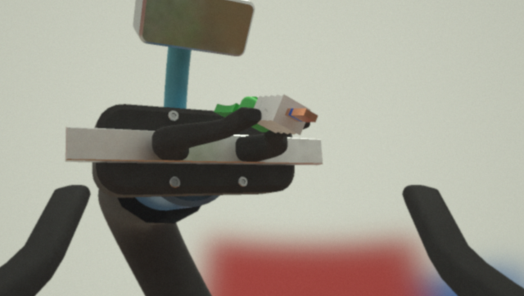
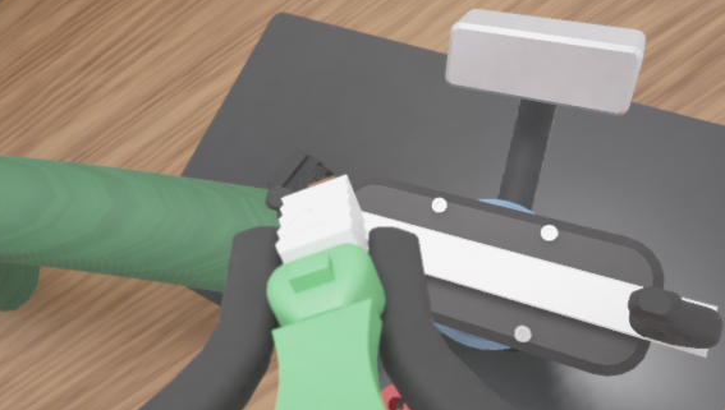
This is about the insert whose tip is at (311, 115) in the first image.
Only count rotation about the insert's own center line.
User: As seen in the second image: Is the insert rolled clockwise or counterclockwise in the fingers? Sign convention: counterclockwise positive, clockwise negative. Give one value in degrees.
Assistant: +21
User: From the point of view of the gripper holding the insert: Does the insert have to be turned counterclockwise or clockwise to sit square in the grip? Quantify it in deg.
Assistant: clockwise, 21 degrees
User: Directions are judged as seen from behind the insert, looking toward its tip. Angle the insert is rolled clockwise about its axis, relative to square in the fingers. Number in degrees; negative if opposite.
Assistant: -21
